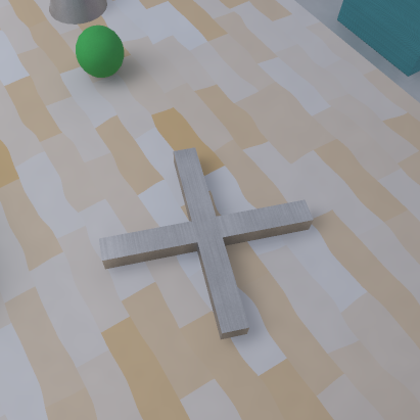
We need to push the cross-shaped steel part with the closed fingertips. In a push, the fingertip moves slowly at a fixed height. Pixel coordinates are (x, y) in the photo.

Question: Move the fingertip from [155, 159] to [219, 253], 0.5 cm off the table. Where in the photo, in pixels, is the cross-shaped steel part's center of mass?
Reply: [206, 233]

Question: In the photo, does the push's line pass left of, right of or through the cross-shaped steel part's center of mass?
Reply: Through it

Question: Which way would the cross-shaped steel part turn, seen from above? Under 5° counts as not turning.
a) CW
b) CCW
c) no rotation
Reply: c
